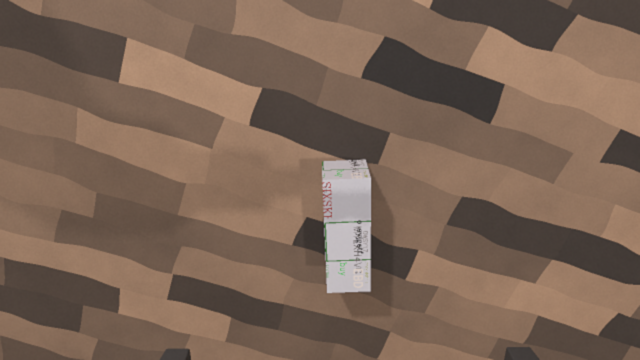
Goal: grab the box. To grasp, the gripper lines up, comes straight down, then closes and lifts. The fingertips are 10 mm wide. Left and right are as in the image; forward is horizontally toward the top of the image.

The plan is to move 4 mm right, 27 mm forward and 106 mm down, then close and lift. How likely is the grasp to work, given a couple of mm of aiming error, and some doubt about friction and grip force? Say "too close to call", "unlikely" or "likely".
unlikely
